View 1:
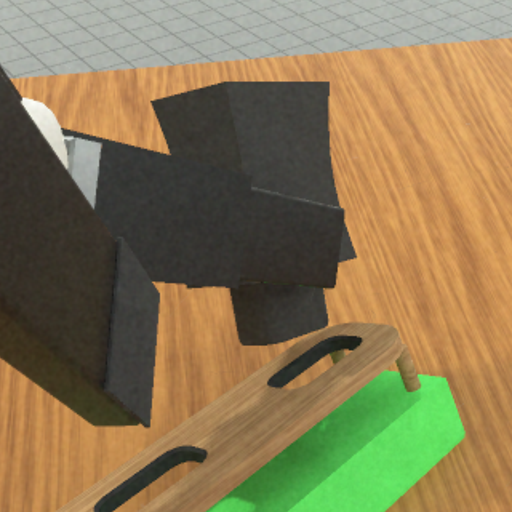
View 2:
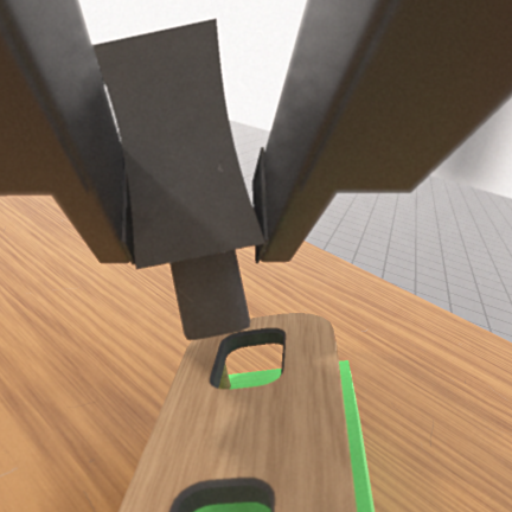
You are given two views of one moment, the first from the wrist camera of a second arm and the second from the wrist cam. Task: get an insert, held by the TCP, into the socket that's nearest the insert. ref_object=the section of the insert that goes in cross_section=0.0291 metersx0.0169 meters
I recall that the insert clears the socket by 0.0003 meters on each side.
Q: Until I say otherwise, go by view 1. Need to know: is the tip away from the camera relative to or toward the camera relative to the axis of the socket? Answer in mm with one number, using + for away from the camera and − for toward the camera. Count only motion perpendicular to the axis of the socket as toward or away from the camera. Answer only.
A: 3.6
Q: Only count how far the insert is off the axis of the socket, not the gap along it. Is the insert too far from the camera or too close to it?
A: Too far from the camera, by 3.6 mm.
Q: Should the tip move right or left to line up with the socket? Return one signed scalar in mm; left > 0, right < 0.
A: -5.3
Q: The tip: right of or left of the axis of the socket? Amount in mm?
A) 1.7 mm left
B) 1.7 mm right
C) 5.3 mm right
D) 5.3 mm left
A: D
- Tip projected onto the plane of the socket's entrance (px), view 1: (297, 363)
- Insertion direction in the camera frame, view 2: [0.23, 0.95, 0.21]
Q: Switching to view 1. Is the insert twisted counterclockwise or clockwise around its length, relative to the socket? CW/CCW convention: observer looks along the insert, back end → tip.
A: Counterclockwise
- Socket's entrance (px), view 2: (249, 355)
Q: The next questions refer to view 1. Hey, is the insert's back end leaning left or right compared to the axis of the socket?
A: Right
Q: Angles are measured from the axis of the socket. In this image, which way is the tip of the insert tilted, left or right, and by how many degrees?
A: Left, 13 degrees
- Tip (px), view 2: (218, 328)
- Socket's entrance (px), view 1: (315, 361)
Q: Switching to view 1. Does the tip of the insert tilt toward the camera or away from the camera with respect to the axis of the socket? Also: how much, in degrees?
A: Toward, 11 degrees
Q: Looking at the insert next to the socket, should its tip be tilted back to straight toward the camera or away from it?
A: Its tip should be tilted back away from the camera.
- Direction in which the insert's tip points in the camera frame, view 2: [0.20, 0.98, -0.08]
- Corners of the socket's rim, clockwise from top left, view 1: (263, 383), (330, 335), (366, 338), (298, 389)
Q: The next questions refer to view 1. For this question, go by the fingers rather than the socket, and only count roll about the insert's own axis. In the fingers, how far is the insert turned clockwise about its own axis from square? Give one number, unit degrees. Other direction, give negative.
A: 3
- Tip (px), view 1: (285, 335)
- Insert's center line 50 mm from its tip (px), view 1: (256, 171)
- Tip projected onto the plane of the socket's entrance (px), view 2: (227, 363)
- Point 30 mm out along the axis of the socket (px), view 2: (225, 251)
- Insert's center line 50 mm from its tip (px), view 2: (181, 145)
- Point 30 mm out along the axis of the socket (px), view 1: (279, 274)
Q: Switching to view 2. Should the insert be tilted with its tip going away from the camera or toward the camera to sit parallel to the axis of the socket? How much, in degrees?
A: Away, 17 degrees
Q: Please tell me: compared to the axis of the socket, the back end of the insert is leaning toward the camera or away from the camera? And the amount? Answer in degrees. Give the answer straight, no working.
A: Away, 17 degrees
